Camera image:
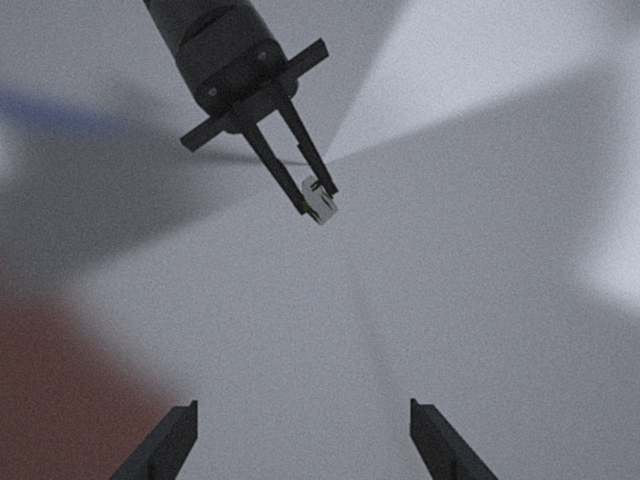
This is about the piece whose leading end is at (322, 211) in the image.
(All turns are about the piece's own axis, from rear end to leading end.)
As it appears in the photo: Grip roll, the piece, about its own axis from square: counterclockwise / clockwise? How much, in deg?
10° counterclockwise
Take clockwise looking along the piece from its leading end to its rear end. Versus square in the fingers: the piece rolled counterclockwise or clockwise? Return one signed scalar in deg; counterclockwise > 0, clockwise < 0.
10
